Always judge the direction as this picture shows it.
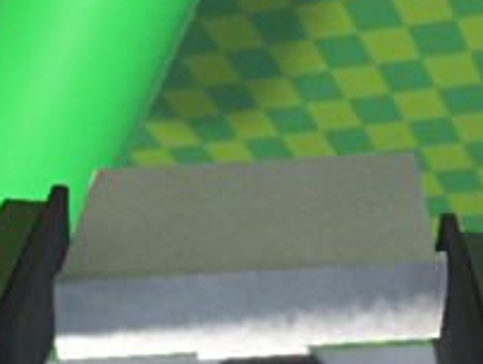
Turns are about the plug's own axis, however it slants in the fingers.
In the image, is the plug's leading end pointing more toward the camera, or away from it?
away

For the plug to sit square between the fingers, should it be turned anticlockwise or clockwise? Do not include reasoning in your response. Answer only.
clockwise

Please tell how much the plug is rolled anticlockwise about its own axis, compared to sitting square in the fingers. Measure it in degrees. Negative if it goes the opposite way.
+8.0
